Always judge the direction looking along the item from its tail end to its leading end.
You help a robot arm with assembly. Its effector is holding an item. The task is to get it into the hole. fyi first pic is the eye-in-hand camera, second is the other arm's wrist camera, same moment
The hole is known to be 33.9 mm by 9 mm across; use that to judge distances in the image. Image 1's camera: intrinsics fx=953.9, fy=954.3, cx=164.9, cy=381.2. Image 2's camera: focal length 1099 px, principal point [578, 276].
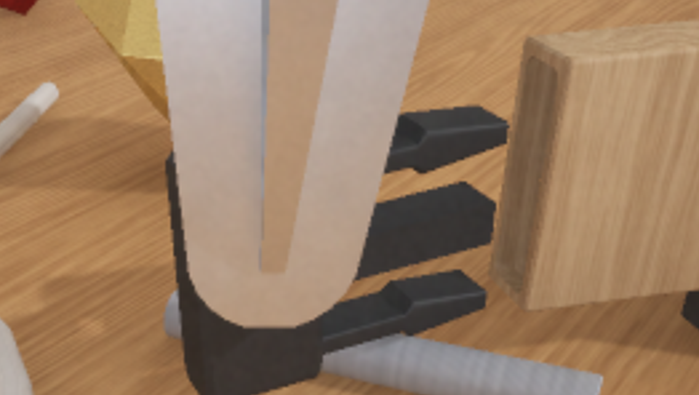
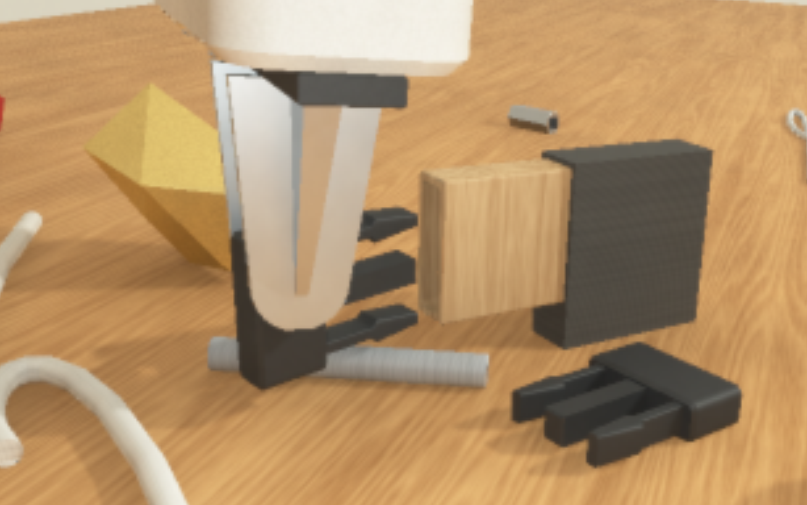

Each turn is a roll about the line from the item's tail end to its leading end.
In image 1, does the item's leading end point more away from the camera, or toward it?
Away
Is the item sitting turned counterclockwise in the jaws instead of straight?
No
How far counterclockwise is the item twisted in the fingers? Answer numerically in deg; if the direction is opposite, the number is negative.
-4
